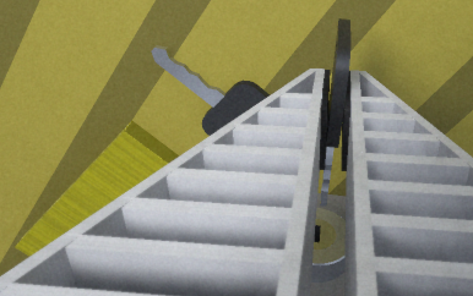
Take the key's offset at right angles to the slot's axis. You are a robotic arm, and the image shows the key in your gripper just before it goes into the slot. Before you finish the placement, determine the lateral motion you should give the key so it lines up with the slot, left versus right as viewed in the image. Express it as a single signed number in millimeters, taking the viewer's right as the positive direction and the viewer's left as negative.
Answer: -1 mm
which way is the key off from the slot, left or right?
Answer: right
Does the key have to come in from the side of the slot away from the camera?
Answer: No
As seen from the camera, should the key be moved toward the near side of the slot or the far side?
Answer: far
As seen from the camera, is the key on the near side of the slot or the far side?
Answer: near
